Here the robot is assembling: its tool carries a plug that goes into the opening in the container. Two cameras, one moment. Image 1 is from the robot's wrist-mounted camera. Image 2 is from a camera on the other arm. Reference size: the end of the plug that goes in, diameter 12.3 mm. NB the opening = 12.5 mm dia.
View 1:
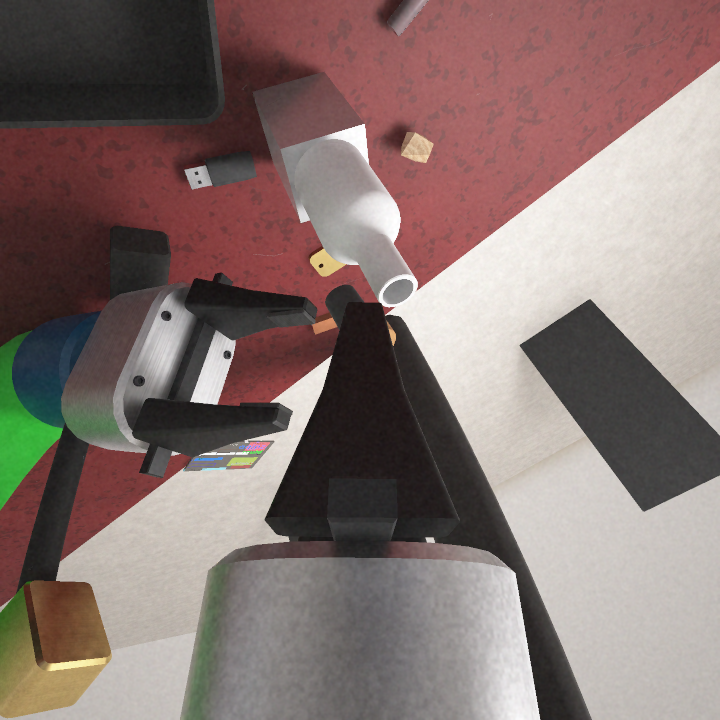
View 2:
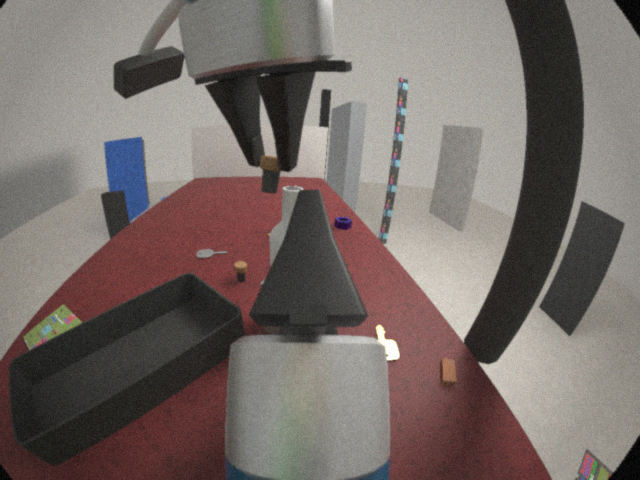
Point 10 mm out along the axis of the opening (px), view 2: [293, 175]
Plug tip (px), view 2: [269, 191]
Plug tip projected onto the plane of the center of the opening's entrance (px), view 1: [339, 295]
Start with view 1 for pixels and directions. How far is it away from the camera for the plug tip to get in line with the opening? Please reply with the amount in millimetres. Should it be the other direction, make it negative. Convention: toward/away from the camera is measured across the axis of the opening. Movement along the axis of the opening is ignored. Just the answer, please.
+13.5
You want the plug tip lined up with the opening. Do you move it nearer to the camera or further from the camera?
Further
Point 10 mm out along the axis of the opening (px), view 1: [409, 310]
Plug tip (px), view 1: [340, 297]
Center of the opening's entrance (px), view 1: [398, 292]
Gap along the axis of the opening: 0.9 mm
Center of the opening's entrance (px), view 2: [292, 188]
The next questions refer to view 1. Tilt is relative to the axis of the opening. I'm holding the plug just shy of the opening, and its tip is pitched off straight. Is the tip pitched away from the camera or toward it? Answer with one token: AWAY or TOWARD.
TOWARD
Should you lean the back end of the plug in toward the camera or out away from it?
toward
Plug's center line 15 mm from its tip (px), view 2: [271, 170]
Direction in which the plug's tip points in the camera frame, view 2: [-0.16, 0.93, 0.33]
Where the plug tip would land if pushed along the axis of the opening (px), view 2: [269, 192]
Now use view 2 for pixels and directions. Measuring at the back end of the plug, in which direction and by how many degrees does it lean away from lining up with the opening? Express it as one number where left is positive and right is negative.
-6°
